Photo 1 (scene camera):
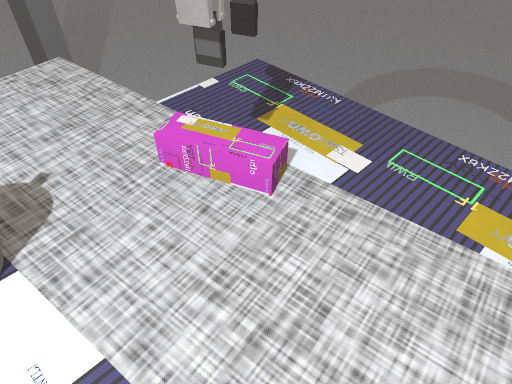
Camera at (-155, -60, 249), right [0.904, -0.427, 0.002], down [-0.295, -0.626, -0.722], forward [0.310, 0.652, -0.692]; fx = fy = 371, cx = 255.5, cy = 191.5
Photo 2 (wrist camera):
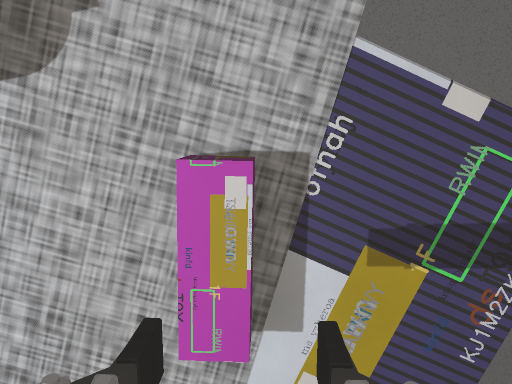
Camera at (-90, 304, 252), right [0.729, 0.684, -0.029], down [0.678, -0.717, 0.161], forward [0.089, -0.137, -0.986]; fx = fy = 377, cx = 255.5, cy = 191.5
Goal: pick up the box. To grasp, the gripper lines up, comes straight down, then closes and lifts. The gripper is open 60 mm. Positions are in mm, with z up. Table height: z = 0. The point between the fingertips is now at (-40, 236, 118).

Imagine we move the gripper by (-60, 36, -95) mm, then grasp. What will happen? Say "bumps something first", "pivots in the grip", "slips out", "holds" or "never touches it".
holds

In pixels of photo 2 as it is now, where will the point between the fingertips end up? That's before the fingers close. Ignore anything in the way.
(218, 157)

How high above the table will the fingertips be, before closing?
22 mm

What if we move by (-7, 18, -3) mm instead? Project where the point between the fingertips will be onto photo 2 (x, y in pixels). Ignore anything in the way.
(257, 301)

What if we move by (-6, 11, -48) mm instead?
(253, 272)

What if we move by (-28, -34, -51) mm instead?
(164, 300)

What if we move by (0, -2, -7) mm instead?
(237, 340)
